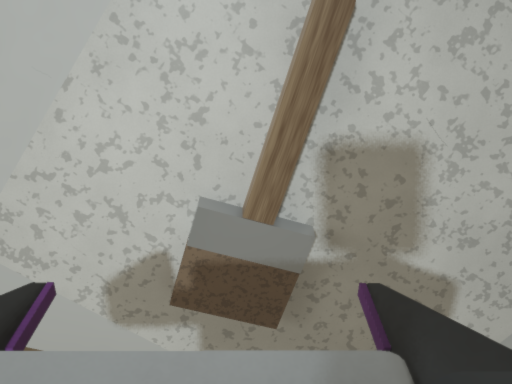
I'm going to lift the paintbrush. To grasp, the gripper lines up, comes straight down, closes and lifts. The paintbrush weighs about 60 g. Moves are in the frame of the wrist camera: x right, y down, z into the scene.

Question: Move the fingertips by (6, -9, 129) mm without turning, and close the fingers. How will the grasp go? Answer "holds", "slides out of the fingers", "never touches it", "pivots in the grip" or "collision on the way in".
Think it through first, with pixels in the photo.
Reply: Open fingertips: (162, 225) and (319, 226)
Their height above the table: 3 mm
Way in: clear.
The fingers overlap it by 10 mm from their tips.
Width at the pads: 71 mm
Once gripped, the pads press on it about 10° from head-on.
Weight: about 60 g
Center of mass: (257, 218), 8 mm horizontally from the middle of where it's gripped
The pads can hold that.
Answer: holds

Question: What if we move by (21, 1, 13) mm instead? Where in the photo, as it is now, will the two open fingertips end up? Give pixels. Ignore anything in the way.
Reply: (137, 281) and (412, 282)
